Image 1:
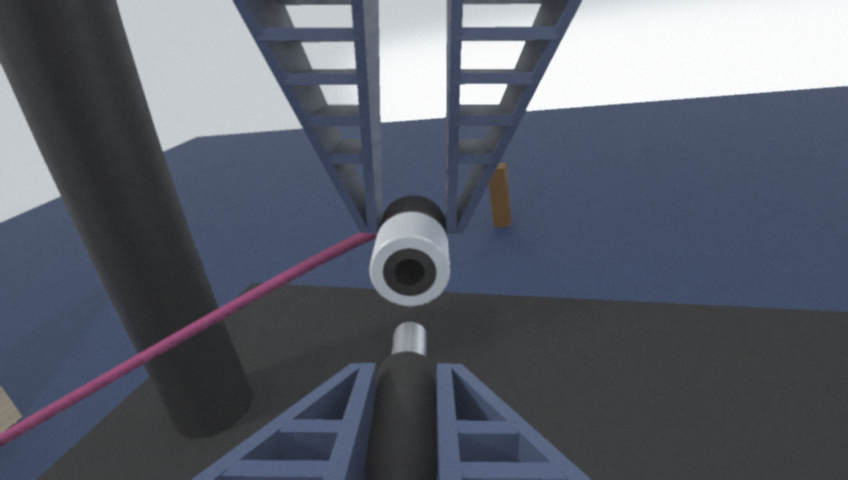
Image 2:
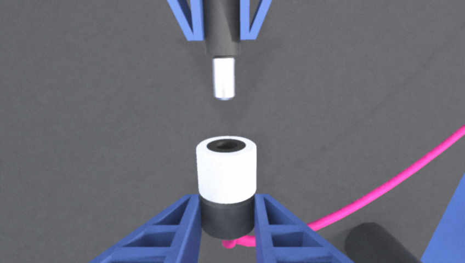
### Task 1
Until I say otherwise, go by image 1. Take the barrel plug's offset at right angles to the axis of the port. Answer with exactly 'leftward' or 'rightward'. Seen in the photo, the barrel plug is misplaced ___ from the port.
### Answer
rightward

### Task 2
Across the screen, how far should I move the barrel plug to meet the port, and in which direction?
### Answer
1.0 mm to the left

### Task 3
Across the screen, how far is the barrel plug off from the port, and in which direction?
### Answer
1.0 mm to the right

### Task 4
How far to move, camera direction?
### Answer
5.9 mm toward the camera.

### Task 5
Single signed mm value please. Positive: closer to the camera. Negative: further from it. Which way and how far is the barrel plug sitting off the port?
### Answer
-5.9

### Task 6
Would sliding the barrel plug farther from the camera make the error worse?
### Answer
Yes
